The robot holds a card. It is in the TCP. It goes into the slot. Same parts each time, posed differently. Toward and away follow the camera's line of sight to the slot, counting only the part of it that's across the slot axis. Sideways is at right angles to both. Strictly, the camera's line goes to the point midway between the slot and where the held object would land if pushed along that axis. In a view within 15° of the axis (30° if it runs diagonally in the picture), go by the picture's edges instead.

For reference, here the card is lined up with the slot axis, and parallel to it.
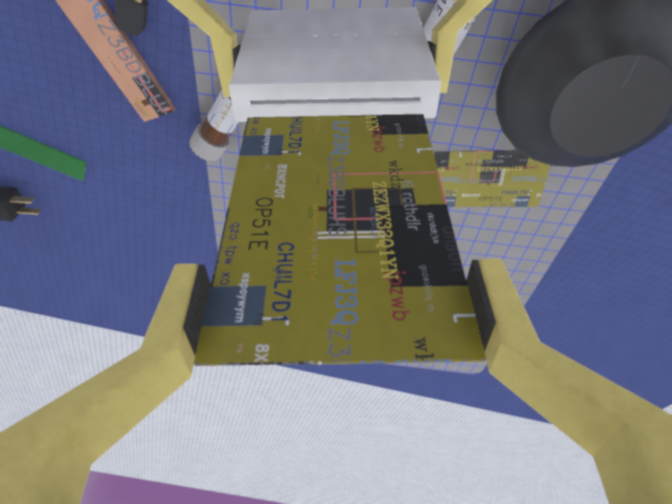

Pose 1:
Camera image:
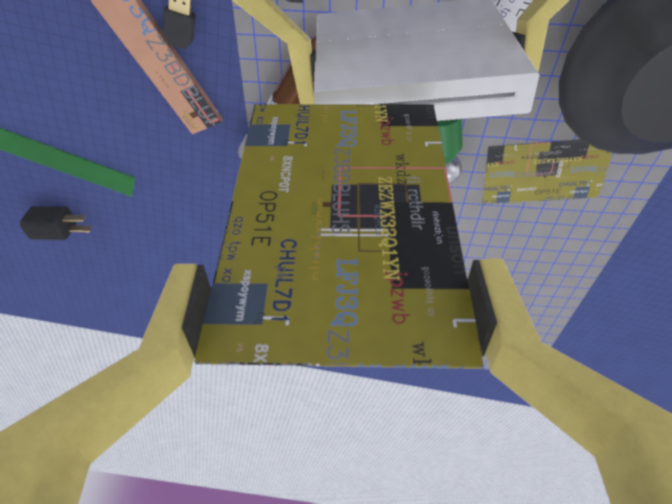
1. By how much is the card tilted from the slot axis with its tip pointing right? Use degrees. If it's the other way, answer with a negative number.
2.5
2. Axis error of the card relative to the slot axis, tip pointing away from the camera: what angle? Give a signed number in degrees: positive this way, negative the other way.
-2.8
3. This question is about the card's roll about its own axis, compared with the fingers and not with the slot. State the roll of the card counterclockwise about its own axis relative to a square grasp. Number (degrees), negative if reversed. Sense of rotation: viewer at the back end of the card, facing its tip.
0.1
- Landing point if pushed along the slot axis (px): (343, 102)
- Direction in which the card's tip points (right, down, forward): [0.03, -0.77, 0.64]

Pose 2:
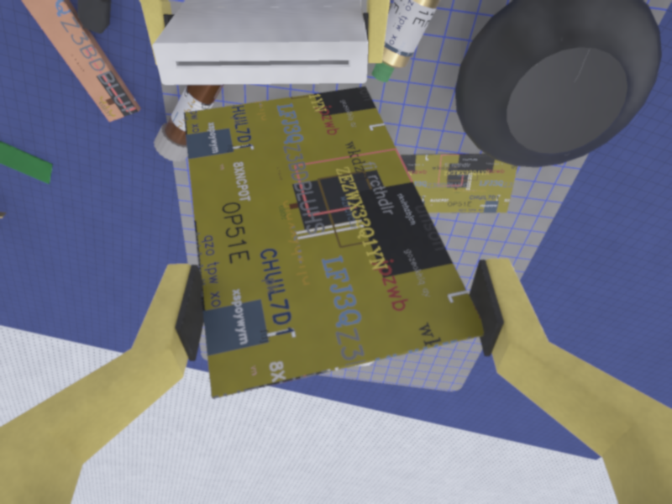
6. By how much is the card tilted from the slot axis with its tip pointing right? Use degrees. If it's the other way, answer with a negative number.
-15.6
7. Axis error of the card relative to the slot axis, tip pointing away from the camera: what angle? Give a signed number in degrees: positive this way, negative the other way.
-5.4
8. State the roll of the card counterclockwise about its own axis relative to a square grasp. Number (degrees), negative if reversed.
-1.2
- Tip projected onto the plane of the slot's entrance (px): (281, 75)
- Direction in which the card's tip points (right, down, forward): [-0.24, -0.77, 0.59]

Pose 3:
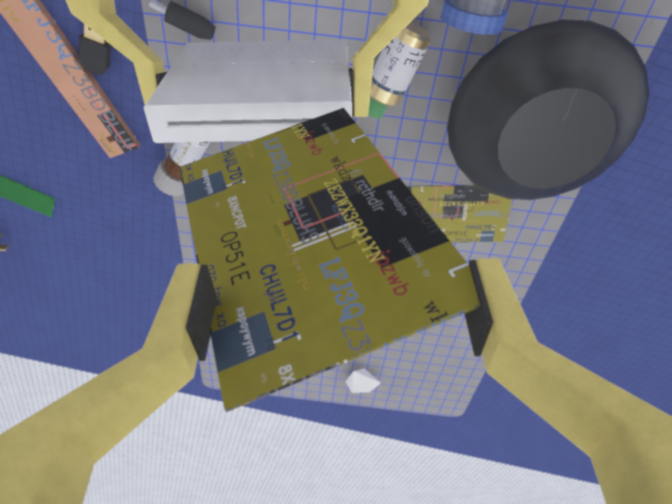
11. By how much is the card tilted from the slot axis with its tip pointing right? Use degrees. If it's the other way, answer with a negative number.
-17.6
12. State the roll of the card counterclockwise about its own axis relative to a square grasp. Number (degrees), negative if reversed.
10.8
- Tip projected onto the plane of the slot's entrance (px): (266, 122)
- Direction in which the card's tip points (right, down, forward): [-0.32, -0.64, 0.70]

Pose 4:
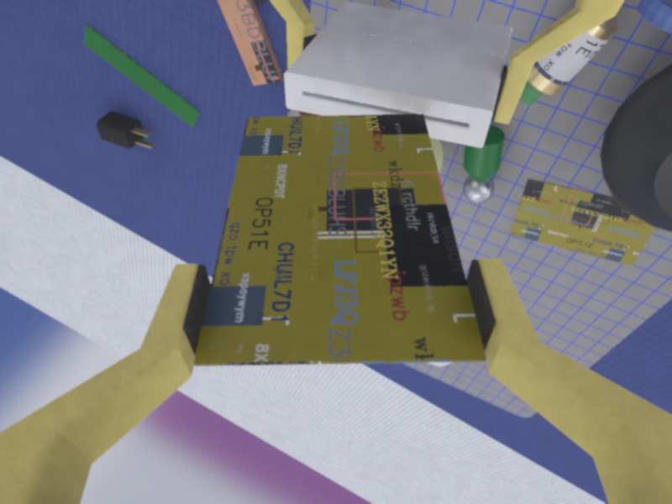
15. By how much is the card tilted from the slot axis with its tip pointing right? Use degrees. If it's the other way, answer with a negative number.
-17.2
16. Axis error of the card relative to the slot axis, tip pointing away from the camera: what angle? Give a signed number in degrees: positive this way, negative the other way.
9.6
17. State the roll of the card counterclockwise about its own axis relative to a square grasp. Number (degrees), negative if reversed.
0.0
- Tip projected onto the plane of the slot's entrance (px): (345, 100)
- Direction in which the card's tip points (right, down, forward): [-0.01, -0.73, 0.69]

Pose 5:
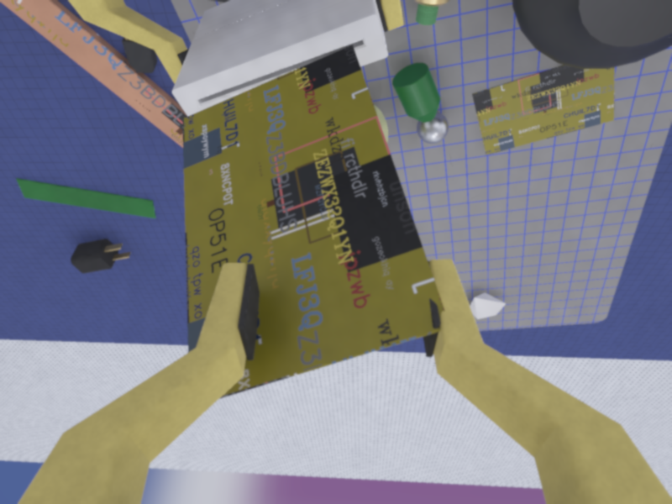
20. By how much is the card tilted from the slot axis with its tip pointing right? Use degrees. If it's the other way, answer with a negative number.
-11.6
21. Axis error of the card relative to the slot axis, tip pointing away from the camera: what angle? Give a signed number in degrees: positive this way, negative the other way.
-6.7
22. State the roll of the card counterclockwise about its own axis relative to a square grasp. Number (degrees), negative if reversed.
18.4
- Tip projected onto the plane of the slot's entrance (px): (267, 68)
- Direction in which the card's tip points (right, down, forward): [-0.19, -0.83, 0.53]

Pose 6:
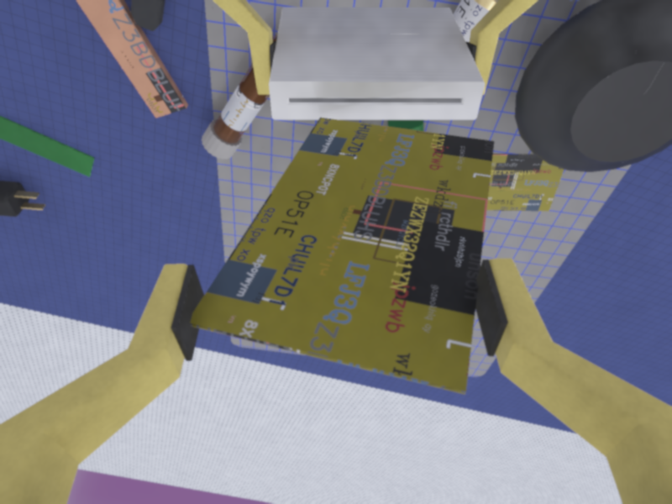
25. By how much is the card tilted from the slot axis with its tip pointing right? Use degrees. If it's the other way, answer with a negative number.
16.0
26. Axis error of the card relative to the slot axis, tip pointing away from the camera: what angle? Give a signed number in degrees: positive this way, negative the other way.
6.5
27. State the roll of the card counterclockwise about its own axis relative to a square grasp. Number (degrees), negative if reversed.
-0.4
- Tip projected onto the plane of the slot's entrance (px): (400, 113)
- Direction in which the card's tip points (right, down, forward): [0.29, -0.67, 0.69]

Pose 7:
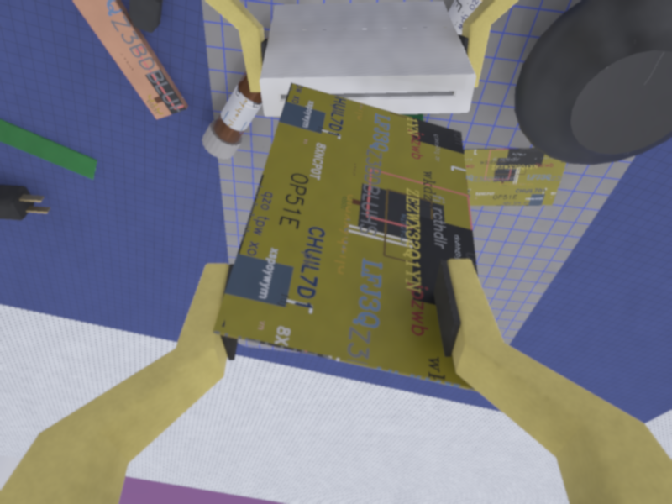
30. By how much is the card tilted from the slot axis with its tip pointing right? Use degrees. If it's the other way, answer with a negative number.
6.7
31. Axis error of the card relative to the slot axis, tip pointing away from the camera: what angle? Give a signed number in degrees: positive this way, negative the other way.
-1.3
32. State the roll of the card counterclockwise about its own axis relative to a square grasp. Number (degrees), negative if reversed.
-15.4
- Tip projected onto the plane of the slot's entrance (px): (375, 95)
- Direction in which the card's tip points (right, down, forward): [0.10, -0.75, 0.65]
